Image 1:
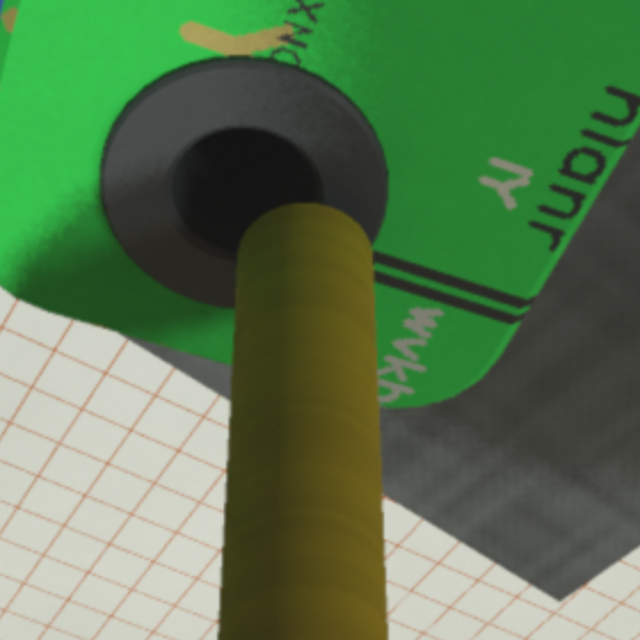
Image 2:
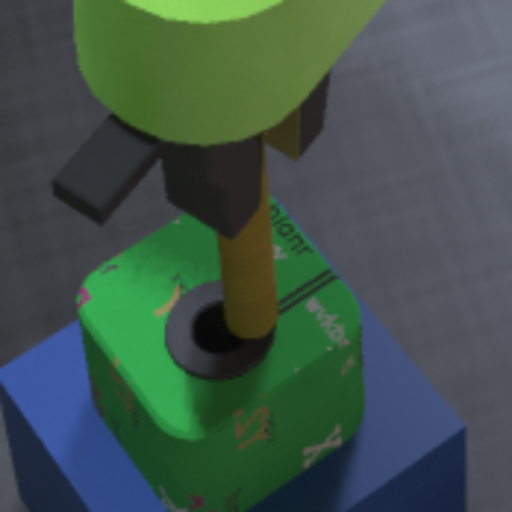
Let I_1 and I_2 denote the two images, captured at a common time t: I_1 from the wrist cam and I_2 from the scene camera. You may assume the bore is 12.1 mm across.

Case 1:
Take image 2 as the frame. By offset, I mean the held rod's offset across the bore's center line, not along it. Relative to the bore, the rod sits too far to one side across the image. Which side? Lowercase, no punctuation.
right

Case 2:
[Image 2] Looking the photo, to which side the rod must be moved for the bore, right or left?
Left
